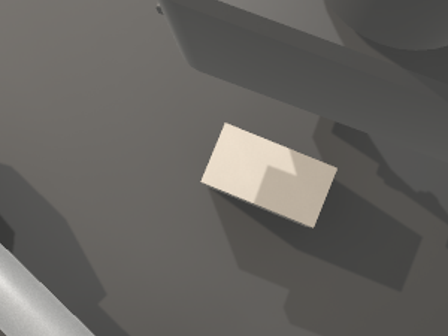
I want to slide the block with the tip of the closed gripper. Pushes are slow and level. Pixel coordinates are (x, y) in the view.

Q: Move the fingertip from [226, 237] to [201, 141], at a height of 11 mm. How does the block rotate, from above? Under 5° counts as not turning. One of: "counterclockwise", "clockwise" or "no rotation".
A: clockwise
